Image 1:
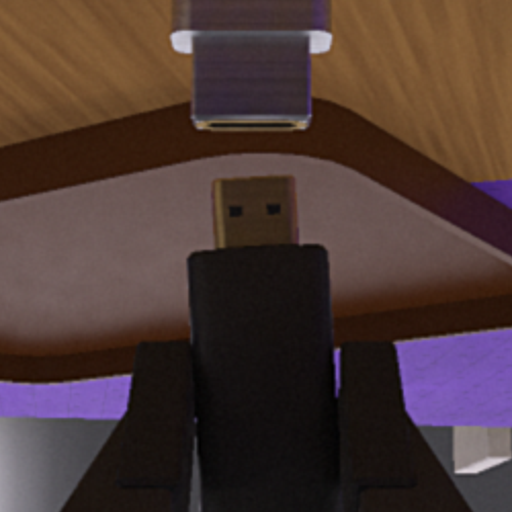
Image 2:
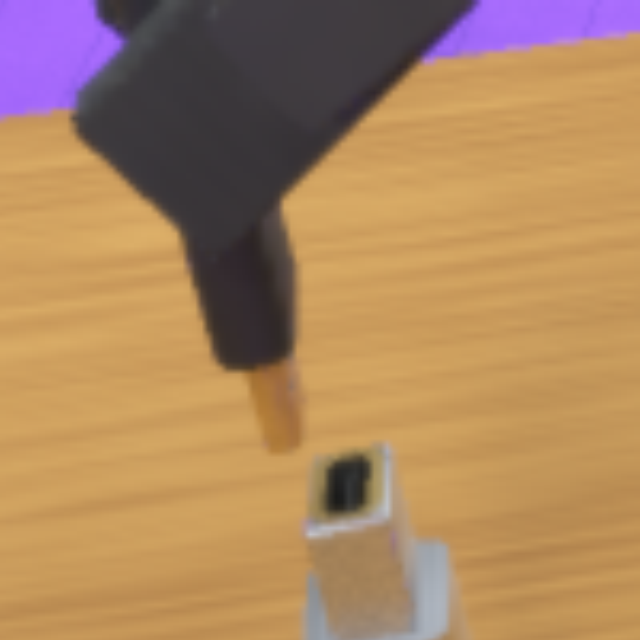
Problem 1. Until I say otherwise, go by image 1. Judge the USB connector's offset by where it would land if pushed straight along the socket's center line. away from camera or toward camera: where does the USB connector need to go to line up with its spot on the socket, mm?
toward camera, 2.7 mm
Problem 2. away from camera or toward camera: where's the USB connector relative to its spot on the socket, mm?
away from camera, 2.7 mm
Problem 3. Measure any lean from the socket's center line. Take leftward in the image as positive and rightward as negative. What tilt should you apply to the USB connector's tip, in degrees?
-3°
